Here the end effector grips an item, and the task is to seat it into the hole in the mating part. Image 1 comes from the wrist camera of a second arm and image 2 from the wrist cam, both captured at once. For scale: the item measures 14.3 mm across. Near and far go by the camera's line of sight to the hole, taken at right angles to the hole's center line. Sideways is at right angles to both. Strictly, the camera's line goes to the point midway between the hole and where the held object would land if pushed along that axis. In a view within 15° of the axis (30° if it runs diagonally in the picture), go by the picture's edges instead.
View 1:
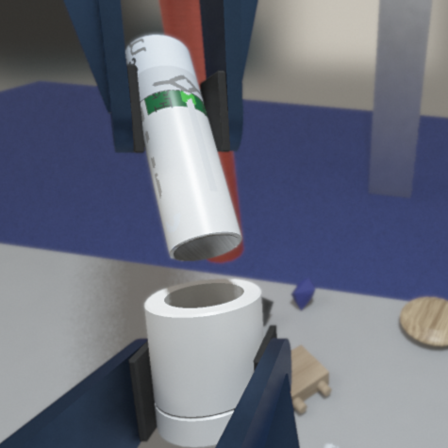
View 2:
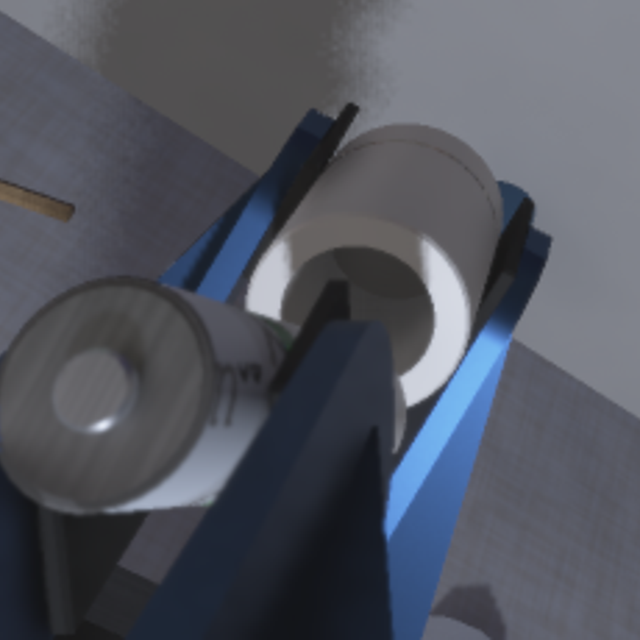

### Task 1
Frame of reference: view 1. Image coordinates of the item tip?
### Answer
[207, 248]

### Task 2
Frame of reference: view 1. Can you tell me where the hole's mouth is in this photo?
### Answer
[205, 294]

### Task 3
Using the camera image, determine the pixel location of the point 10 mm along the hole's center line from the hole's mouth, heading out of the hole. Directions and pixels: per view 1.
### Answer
[201, 250]

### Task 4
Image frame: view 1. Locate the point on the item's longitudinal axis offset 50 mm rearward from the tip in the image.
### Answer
[158, 56]

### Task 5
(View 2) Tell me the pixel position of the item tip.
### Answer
[335, 417]

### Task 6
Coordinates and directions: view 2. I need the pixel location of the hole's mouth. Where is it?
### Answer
[357, 317]

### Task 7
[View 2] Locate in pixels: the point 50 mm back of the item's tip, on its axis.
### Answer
[100, 390]

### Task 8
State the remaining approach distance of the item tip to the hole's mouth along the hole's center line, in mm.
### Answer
11.3 mm

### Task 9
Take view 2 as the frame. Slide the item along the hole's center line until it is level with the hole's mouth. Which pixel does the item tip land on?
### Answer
[362, 359]

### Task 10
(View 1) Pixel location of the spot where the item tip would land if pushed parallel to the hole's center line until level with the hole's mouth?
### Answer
[211, 301]

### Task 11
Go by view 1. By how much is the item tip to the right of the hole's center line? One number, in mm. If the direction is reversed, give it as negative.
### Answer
1.1

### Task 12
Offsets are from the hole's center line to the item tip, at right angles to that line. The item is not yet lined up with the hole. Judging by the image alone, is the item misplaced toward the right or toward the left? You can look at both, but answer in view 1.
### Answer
Toward the right

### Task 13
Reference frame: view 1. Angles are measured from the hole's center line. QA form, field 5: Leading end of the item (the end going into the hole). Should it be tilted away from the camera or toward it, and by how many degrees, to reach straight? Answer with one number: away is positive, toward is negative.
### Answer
33°

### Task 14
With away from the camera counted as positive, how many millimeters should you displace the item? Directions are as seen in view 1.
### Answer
4.8 mm

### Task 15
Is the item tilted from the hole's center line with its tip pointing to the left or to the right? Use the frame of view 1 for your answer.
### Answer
right

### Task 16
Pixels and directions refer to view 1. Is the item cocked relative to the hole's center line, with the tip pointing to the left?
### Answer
no

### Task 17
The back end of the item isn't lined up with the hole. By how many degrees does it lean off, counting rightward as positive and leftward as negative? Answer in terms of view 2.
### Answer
-17°

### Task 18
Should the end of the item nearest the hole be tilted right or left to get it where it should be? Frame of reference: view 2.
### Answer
left

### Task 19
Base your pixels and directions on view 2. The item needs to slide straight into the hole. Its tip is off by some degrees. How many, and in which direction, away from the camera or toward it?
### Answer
30 degrees, away from the camera.

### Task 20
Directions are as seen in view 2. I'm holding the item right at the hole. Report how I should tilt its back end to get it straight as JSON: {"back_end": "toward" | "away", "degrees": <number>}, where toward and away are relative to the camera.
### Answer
{"back_end": "away", "degrees": 30}
